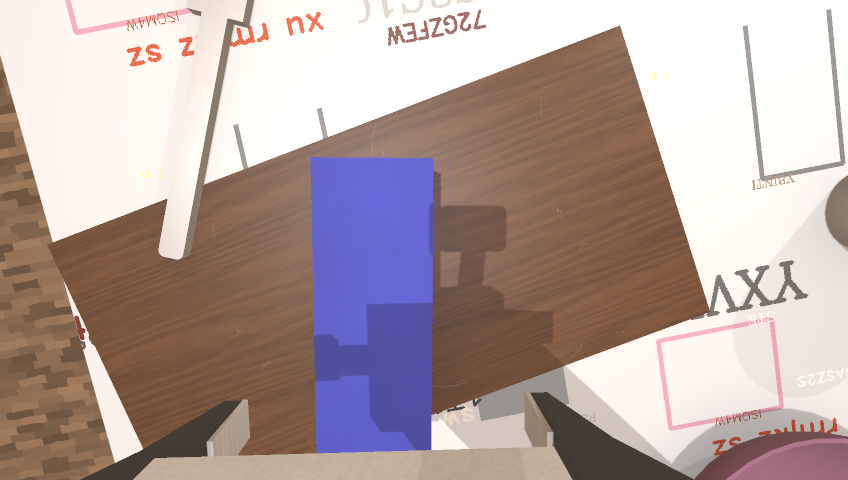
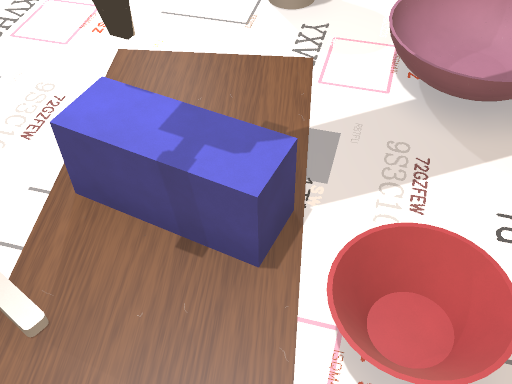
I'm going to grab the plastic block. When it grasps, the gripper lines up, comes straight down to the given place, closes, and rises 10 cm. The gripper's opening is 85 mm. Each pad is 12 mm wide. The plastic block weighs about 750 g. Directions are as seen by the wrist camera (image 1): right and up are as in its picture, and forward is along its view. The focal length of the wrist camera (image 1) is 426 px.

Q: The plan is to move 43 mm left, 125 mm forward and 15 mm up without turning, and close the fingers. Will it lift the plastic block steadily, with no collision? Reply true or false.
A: false

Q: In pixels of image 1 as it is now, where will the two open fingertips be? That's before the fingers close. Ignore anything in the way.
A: (262, 306) and (404, 303)

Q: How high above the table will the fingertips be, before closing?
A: 46 mm

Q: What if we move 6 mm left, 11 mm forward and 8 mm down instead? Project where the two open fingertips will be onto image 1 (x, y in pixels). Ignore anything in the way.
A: (245, 428) and (498, 420)

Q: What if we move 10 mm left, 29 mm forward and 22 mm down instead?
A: (253, 444) and (479, 438)

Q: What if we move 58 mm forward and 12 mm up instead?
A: (302, 336) and (493, 331)

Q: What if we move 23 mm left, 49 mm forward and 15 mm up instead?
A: (243, 335) and (443, 330)
